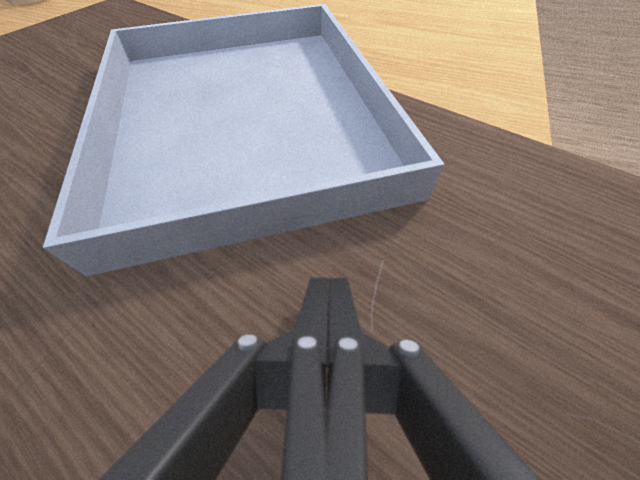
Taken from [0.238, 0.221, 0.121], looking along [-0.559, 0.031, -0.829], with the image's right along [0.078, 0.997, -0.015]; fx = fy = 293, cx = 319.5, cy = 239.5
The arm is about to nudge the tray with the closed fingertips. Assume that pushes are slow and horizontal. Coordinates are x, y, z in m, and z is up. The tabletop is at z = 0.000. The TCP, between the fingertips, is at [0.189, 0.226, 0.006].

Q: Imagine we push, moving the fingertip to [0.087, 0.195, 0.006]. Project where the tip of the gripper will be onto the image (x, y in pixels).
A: [261, 143]

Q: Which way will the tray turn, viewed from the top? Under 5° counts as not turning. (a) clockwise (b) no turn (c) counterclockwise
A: b

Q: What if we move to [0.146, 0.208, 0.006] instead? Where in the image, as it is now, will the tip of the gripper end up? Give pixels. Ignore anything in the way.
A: [284, 218]
